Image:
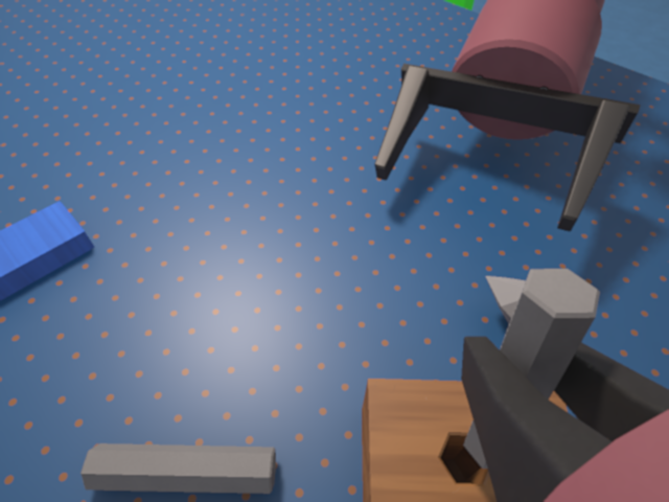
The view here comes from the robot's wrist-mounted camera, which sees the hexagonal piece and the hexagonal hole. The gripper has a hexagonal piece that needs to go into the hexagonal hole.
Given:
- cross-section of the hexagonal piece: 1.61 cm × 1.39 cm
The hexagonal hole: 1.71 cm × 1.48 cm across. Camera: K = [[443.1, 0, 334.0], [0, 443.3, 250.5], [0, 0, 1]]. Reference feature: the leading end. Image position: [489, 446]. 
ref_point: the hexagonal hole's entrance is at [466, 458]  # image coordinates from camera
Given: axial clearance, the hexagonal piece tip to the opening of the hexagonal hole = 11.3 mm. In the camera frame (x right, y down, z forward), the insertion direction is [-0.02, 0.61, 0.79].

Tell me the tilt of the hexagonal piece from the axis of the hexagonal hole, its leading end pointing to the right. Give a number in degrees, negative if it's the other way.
2
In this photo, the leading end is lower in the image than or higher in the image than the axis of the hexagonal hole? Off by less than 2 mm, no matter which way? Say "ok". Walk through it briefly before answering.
Leading end at [489, 446], hexagonal hole at [466, 458]
Gap along the axis ≈ 11.3 mm
Pushed straight in, it lands at [479, 455]
Its miss has a component of 3.2 px toward the top of the picture
Scale that way ≈ 3.33 px/mm
Offset = 3.2 / 3.33 = 1.0 mm
Final answer: ok
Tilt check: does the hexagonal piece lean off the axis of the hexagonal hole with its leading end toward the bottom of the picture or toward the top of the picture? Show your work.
Leading end at [489, 446]
50 mm back along its center line: [535, 346]
If it were straight, that would be at [556, 385]
The difference has a component of 43.2 px toward the top of the picture
At about 4.37 px/mm, that's 43.2 / 4.37 = 9.9 mm
Its back end leans asin(9.9 / 50) = 11° that way, so its leading end points toward the bottom of the picture
Final answer: down
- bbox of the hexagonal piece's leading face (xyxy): [466, 426, 512, 466]
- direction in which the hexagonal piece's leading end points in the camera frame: [0.01, 0.76, 0.65]
